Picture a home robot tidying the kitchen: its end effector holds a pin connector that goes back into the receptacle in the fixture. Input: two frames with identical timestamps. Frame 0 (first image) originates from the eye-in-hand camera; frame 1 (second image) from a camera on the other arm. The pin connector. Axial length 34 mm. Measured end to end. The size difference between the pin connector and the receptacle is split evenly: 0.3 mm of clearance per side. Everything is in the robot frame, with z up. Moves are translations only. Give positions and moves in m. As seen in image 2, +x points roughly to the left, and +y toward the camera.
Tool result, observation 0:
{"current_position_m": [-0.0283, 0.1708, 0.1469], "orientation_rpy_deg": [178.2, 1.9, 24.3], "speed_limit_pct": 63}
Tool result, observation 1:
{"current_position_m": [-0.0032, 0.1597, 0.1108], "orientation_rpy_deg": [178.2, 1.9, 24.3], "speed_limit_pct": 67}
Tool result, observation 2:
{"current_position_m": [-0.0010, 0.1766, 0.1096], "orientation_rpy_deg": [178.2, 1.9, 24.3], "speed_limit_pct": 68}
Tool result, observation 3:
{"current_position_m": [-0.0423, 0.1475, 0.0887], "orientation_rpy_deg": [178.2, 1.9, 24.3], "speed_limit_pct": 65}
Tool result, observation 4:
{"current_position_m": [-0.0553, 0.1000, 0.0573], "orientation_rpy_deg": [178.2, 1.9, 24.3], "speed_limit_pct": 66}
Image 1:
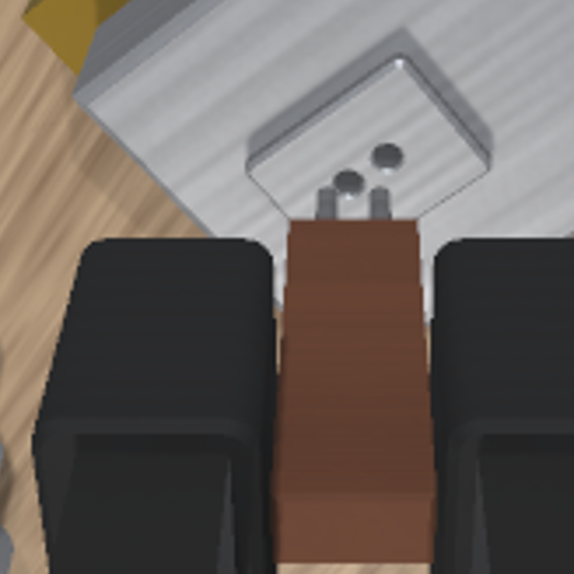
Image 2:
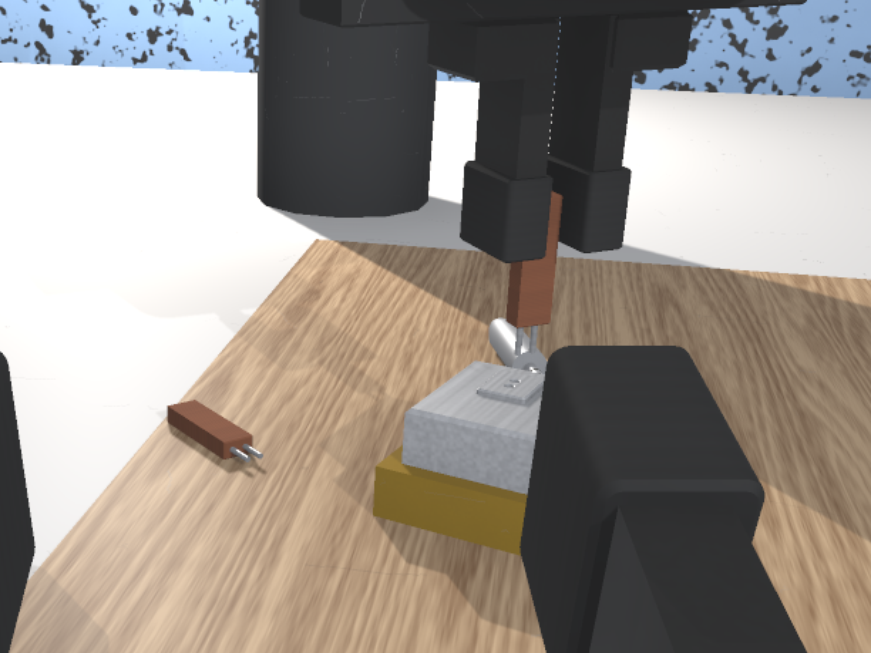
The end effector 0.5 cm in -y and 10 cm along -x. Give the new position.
[-0.1553, 0.0950, 0.0573]
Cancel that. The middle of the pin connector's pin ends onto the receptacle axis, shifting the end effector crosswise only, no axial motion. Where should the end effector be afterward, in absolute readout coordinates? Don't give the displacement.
[-0.0536, 0.0981, 0.0573]
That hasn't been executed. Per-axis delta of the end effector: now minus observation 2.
[-0.0543, -0.0766, -0.0523]
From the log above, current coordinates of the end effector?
[-0.0553, 0.1000, 0.0573]
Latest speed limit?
66%
